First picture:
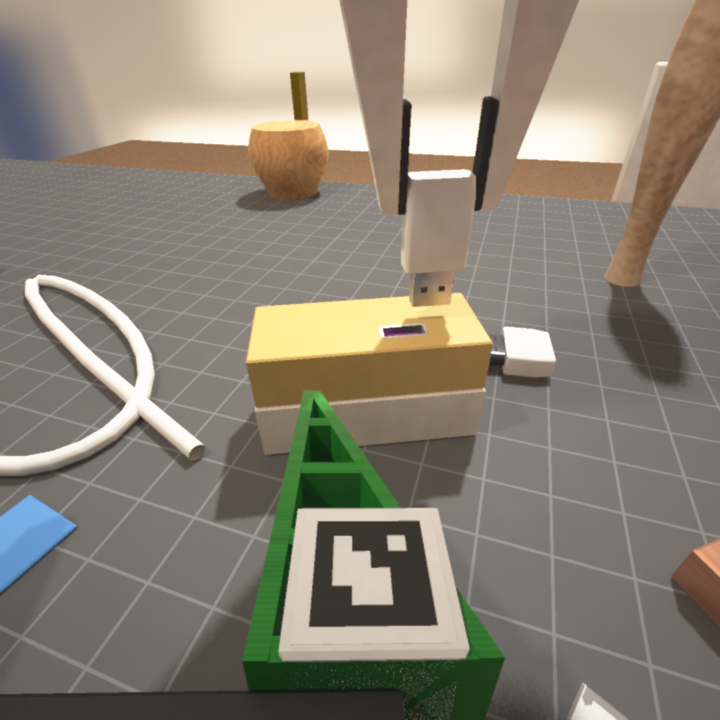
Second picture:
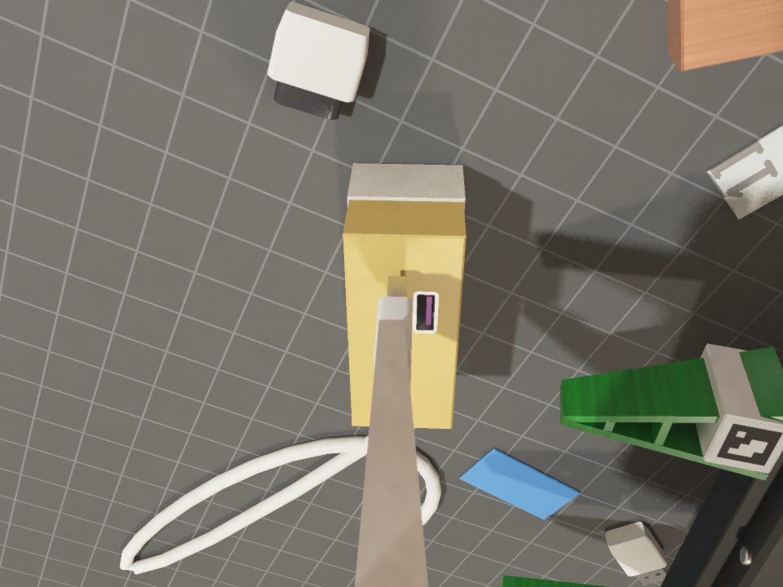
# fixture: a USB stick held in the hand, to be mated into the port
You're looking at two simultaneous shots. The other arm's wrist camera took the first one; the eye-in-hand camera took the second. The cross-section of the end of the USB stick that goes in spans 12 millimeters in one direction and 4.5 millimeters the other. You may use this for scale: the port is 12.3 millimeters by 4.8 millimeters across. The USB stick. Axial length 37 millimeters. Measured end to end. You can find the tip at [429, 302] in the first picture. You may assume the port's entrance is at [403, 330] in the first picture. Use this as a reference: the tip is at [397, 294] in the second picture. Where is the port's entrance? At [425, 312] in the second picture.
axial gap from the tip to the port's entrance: 4.6 mm
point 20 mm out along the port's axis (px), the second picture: [425, 363]
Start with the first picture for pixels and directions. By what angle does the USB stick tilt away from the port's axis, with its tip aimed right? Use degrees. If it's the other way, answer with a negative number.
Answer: 0.0
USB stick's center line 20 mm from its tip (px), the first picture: [435, 239]
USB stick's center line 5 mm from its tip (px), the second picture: [396, 306]
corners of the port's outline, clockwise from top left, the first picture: [381, 327], [422, 324], [425, 333], [384, 336]
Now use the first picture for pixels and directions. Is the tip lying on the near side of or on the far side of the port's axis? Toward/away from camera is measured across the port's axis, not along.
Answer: far side
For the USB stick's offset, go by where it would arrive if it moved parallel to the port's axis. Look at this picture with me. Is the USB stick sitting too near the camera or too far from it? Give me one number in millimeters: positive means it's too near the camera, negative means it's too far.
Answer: -9.5 mm
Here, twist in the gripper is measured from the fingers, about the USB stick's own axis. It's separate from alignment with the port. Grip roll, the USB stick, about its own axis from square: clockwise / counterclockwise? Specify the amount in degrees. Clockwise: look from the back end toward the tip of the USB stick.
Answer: 0.0°
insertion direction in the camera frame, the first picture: [0.02, 0.80, 0.60]
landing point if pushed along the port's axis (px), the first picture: [428, 315]
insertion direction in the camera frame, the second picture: [0.04, -0.60, 0.80]
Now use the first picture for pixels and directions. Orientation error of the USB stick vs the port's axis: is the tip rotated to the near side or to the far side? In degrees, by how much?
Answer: 0.0°
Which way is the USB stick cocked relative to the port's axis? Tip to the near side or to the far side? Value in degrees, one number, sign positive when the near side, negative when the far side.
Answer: 0.0
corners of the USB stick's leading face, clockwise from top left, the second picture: [388, 275], [406, 275], [405, 313], [388, 312]
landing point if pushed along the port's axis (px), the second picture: [397, 283]
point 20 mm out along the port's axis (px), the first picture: [406, 268]
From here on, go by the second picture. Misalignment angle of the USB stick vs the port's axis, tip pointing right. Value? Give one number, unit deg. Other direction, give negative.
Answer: 0.0
